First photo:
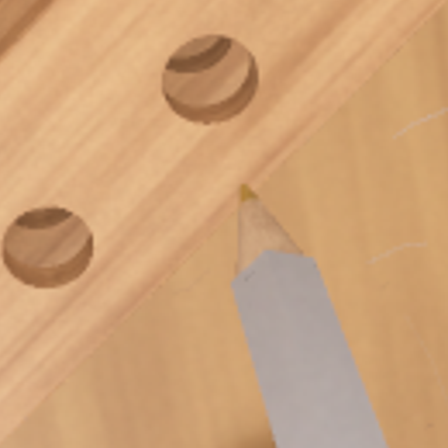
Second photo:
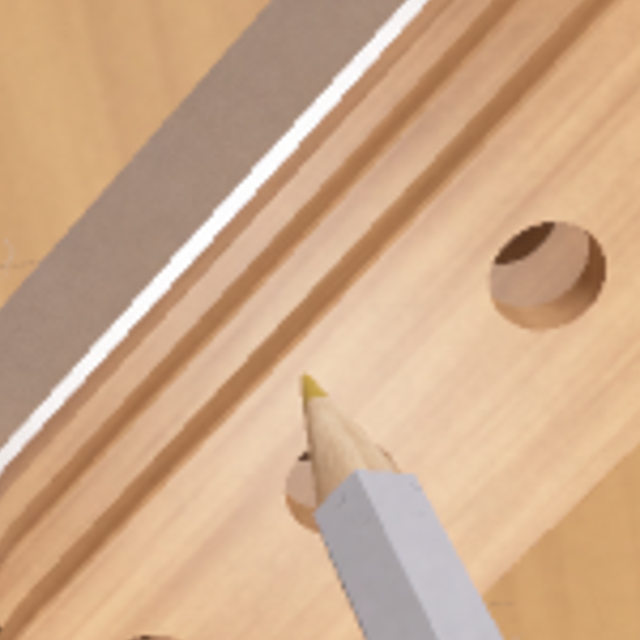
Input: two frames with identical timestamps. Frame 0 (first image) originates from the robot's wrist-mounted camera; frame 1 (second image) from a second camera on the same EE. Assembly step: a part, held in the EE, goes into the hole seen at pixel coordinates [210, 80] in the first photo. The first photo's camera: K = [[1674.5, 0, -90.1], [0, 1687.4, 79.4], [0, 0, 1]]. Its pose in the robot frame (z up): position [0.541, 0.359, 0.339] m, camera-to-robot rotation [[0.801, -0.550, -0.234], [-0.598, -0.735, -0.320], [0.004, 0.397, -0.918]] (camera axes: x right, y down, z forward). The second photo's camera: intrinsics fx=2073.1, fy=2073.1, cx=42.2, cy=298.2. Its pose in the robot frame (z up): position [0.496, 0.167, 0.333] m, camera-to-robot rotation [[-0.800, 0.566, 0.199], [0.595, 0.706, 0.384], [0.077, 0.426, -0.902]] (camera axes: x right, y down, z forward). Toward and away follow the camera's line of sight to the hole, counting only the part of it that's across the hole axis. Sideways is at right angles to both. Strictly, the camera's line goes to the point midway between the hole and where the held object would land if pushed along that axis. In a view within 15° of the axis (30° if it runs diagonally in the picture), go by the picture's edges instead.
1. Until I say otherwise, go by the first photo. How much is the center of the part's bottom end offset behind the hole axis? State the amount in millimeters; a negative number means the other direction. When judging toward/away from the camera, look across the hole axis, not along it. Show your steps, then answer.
The first photo: leading end at (244, 187), hole at (210, 80)
The second photo: leading end at (305, 378), hole at (341, 487)
Let g be the gap along the axis, d the offset away from the first photo's camera, and s the offset to the right in the first photo
s ≈ -1.1 mm
In the first photo it looks 13.2 mm out along the axis: 0.43 g + 0.9 d + 0.01 s = 13.2
In the second photo it looks -10.6 mm out along the axis: 0.54 g - 0.84 d + 0.03 s = -10.6
Solving: g = 1.9 mm, d = 13.8 mm
So: +13.8

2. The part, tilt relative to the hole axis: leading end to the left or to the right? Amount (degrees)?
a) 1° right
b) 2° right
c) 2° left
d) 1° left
b

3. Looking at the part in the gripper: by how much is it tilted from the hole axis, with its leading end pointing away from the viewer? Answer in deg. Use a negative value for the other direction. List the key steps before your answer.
Leading end at (244, 187)
50 mm back along its center line: (325, 431)
If it were straight, that would be at (347, 440)
The difference has a component of 15.3 px toward the viewer
At about 9.13 px/mm, that's 15.3 / 9.13 = 1.7 mm
Its rear end leans asin(1.7 / 50) = 2° that way, so its leading end points away from the viewer
So: +2
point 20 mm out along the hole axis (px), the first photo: (242, 156)
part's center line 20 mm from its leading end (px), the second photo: (358, 489)
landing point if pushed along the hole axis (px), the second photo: (301, 370)
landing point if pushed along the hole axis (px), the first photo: (241, 180)

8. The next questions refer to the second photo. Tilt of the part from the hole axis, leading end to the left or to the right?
left
